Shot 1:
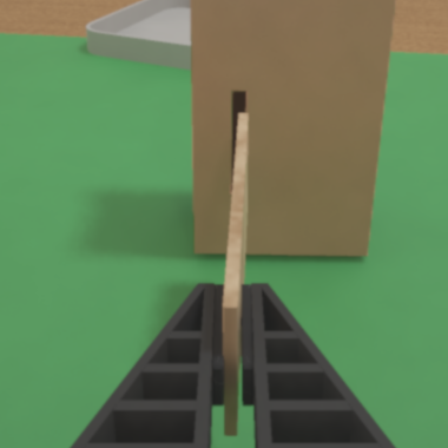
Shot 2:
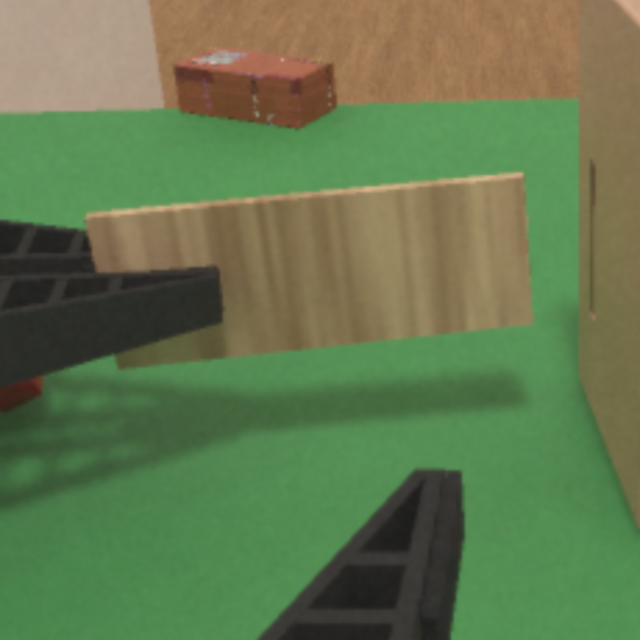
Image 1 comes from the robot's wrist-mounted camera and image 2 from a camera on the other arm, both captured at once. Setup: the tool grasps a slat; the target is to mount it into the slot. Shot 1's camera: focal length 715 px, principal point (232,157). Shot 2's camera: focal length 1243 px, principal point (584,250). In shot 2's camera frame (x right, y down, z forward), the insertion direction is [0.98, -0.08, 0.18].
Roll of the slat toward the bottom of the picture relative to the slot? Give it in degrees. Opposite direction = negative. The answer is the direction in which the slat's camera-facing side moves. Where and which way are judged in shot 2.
-0.7
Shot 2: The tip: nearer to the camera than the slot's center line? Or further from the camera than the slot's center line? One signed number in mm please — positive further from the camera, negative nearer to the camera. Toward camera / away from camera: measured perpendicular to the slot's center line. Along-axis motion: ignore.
-1.3
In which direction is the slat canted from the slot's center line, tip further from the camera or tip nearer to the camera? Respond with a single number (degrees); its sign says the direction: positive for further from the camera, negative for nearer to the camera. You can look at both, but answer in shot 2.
-2.6
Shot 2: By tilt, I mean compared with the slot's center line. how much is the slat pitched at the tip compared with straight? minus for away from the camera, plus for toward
+2.6°
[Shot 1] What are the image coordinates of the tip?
(243,164)
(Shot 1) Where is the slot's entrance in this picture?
(238,144)
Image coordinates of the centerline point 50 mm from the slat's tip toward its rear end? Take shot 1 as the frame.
(237,255)
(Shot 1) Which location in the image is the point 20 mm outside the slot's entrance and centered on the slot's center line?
(238,170)
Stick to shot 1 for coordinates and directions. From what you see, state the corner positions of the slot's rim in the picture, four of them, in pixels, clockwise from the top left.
(232,91), (246,91), (244,193), (231,193)
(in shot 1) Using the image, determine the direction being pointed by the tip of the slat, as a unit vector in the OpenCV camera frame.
[0.04, -0.47, 0.88]
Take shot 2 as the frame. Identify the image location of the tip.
(528,249)
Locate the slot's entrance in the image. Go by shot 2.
(592,241)
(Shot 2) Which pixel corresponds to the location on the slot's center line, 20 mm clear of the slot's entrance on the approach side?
(505,248)
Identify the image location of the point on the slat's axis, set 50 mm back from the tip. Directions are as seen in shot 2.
(302,273)
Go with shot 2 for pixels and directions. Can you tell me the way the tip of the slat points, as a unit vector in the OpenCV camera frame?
[0.99, -0.10, 0.14]
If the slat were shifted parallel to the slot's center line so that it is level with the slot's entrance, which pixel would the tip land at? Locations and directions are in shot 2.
(593,244)
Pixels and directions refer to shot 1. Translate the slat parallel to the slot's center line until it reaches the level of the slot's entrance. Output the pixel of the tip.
(243,144)
